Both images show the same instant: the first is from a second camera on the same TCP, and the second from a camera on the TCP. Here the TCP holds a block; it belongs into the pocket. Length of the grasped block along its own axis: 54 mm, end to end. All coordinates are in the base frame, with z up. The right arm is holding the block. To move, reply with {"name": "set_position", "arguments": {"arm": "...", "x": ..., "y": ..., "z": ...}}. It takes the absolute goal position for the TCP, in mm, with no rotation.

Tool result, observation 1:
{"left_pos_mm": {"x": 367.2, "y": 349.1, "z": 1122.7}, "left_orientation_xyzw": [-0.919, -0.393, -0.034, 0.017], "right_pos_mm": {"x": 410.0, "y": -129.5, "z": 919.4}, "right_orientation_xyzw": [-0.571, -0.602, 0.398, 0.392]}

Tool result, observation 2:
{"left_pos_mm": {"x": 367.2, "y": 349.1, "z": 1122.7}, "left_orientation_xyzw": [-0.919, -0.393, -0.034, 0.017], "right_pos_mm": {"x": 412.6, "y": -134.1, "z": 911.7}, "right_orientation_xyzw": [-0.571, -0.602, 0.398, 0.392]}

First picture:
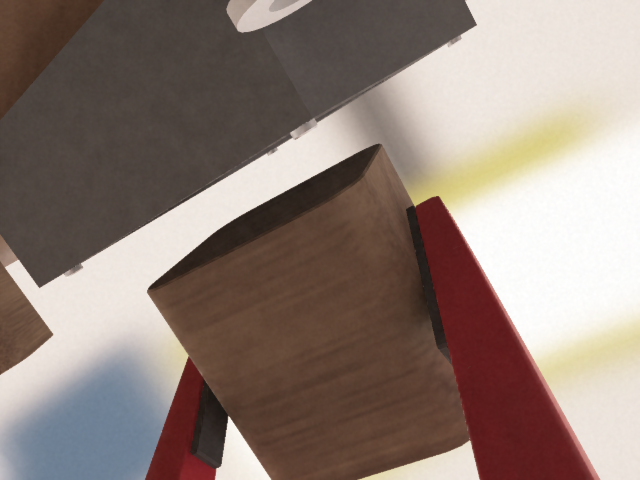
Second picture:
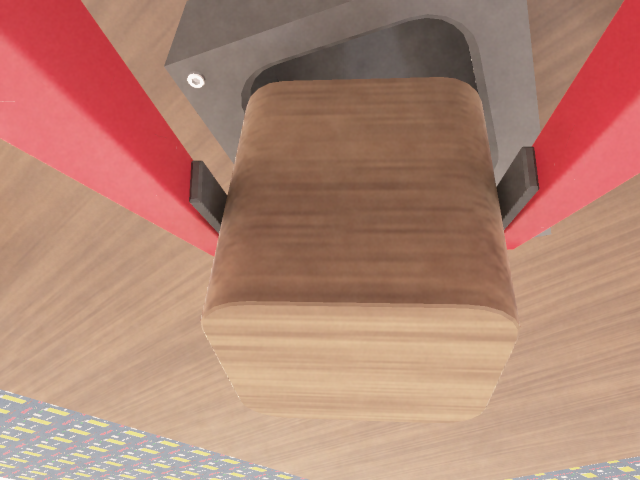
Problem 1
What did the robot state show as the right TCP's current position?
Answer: {"x": 412.6, "y": -134.1, "z": 911.7}
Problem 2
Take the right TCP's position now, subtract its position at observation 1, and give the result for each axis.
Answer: {"x": 2.6, "y": -4.6, "z": -7.7}
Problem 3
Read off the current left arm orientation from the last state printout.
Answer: [-0.919, -0.393, -0.034, 0.017]
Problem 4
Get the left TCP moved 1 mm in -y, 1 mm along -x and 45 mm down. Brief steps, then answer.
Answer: Now at {"x": 367.2, "y": 349.1, "z": 1122.7}
Move by {"x": -1.0, "y": -1.0, "z": -45.0}
x: 367.2 - 1.0 = 366.2
y: 349.1 - 1.0 = 348.1
z: 1122.7 - 45.0 = 1077.7
Answer: {"name": "set_position", "arguments": {"arm": "left", "x": 366.2, "y": 348.1, "z": 1077.7}}
